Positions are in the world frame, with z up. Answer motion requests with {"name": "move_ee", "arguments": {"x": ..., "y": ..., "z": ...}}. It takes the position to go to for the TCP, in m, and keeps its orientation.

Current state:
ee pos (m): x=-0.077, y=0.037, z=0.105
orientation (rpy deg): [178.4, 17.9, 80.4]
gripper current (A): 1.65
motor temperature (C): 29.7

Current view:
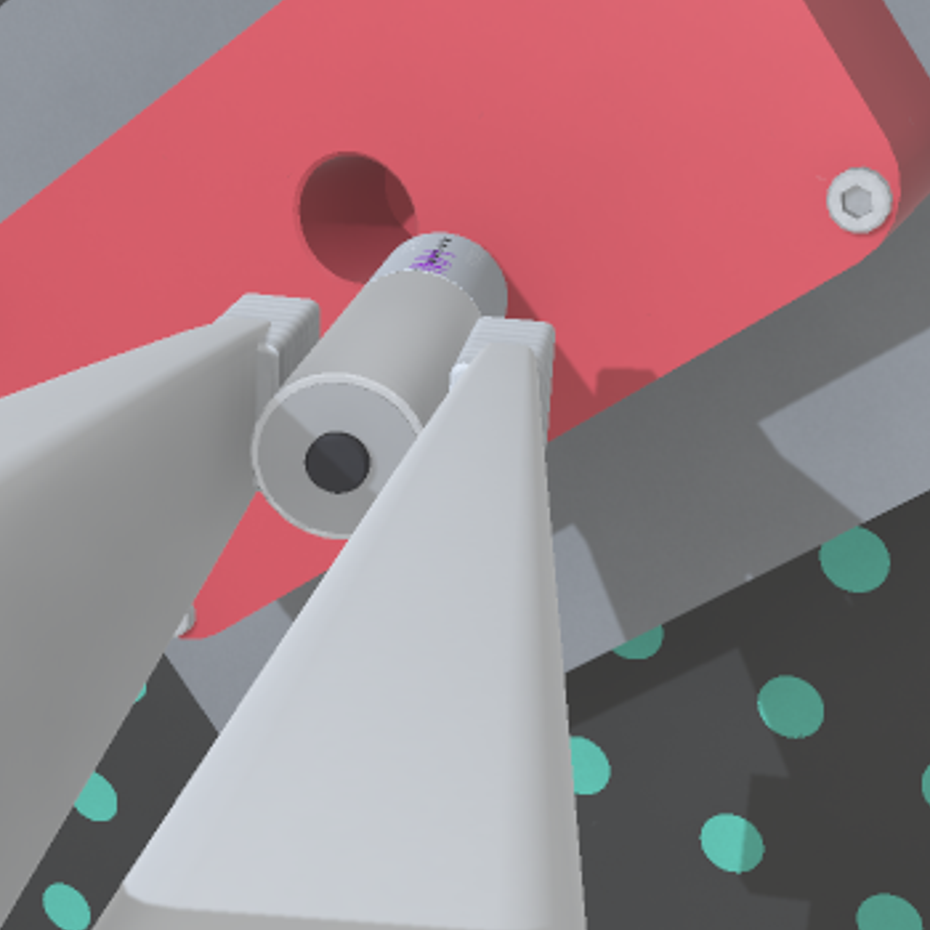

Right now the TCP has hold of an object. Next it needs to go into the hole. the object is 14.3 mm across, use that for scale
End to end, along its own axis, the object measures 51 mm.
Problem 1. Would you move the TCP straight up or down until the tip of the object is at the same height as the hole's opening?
{"name": "move_ee", "arguments": {"x": -0.077, "y": 0.037, "z": 0.103}}

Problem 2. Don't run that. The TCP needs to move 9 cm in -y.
{"name": "move_ee", "arguments": {"x": -0.077, "y": -0.053, "z": 0.105}}
